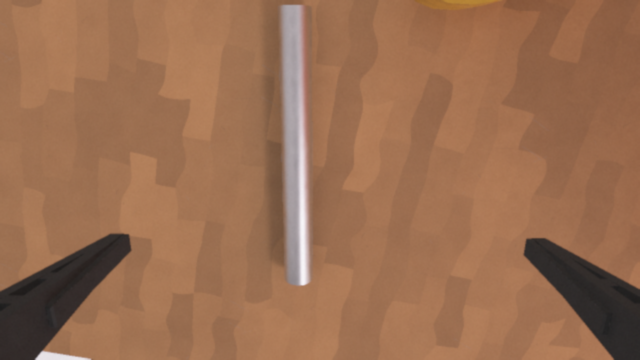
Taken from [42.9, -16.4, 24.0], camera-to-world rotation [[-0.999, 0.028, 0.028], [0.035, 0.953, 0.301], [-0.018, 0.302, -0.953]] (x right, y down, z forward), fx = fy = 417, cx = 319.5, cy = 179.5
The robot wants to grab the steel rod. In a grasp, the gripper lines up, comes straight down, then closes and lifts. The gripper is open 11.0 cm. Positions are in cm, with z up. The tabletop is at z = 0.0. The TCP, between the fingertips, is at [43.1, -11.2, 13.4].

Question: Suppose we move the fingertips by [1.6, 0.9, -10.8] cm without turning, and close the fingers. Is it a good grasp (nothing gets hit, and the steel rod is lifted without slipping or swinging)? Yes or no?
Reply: No

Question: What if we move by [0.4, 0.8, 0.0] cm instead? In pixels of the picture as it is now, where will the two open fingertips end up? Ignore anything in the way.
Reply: [123, 266] and [508, 271]

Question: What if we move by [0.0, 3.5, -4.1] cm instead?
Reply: [192, 274] and [467, 278]

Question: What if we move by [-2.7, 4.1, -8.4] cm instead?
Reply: [274, 241] and [494, 243]

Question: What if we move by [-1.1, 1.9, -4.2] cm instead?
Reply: [214, 239] and [497, 242]

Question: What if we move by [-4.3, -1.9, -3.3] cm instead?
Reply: [289, 144] and [616, 147]

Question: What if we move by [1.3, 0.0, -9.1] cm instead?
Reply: [188, 160] and [413, 162]

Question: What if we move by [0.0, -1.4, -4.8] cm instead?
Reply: [181, 151] and [471, 153]
